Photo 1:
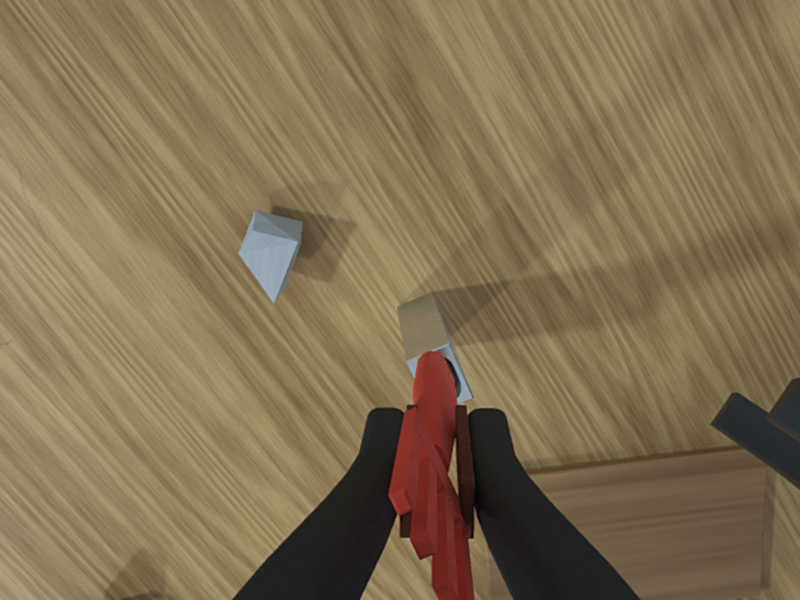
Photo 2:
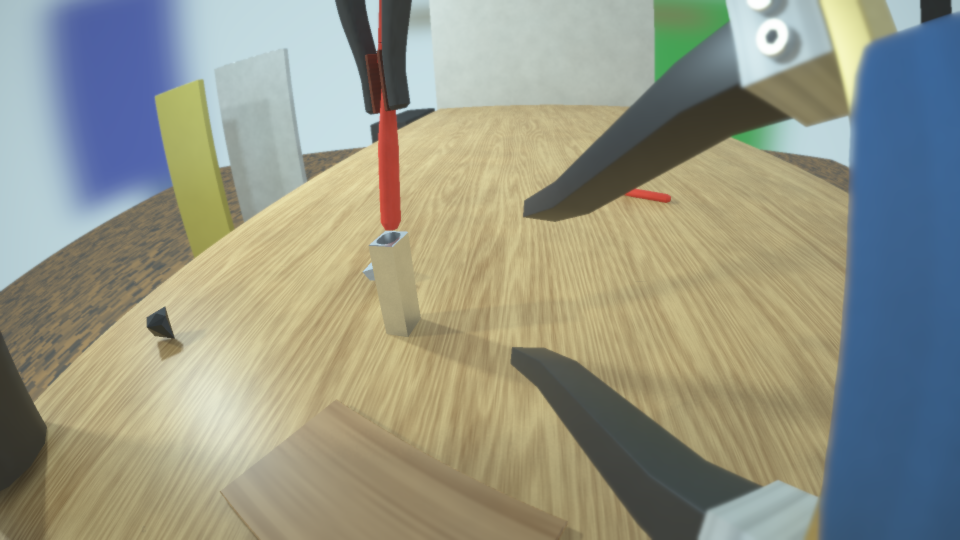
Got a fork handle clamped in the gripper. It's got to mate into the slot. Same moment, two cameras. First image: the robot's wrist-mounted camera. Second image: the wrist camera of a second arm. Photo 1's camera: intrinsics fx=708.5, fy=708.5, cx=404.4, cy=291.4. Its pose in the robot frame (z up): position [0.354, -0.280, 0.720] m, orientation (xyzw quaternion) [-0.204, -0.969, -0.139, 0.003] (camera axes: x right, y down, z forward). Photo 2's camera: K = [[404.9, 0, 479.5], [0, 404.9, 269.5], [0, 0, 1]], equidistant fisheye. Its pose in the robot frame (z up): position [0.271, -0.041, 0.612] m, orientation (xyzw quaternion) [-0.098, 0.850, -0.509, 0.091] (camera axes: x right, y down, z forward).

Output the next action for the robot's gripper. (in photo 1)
Swing the fork handle's back end 3° right and 13° farther from the camera, pivoting on its leading end. Shift the fork handle 4.1 mm farther from the camera. Then guide it straight in.

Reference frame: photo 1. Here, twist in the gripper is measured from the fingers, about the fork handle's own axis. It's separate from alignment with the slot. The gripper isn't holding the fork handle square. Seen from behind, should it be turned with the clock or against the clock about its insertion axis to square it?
It should be turned with the clock.

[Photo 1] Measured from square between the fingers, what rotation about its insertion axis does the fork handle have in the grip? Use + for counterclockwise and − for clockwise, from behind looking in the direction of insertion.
25°
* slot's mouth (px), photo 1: (440, 380)
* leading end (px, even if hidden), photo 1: (435, 371)
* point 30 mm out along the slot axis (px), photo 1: (454, 429)
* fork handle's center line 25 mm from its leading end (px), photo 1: (435, 390)
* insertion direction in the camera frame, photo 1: [-0.06, -0.27, 0.96]
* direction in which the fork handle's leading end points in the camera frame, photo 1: [0.05, -0.06, 1.00]
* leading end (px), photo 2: (391, 229)
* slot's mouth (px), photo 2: (388, 238)
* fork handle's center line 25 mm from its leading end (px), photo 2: (389, 178)
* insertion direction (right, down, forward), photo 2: [0.06, 0.88, 0.46]
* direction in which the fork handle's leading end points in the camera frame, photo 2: [0.01, 0.97, 0.25]
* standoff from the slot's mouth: 2.9 mm
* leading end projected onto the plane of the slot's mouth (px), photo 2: (392, 234)
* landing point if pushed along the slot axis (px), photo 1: (434, 367)

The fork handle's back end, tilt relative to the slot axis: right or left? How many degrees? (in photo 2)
6° right

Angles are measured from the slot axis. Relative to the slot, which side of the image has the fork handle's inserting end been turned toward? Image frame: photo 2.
Left

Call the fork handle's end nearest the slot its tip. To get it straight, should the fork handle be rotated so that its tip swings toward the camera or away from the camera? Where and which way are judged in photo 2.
Away from the camera

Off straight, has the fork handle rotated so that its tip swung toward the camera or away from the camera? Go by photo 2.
Toward the camera
